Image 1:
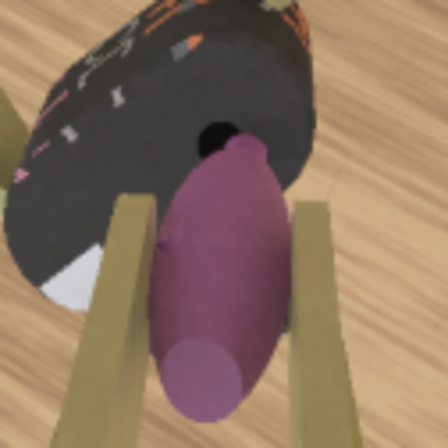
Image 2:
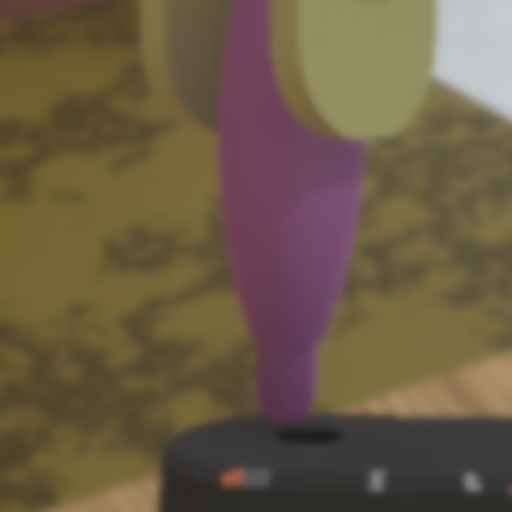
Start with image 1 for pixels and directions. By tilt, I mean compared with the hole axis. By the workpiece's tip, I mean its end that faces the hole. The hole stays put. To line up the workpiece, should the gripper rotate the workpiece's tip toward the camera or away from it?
Rotate the tip 3.1° toward the camera.
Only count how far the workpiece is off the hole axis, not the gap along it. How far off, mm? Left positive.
-2 mm
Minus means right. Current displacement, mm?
-2 mm
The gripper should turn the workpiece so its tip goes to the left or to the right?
So the tip goes to the left.
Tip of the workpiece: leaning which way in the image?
Right
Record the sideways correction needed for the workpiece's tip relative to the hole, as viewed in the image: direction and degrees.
Left, 3.7°
